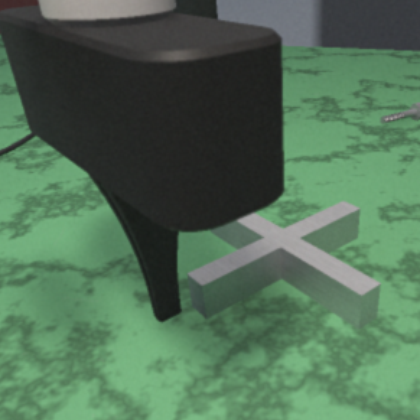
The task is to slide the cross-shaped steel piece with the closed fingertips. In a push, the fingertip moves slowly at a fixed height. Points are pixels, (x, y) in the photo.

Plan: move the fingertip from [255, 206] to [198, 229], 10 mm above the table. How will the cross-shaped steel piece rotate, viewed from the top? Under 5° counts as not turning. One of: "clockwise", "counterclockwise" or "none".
counterclockwise
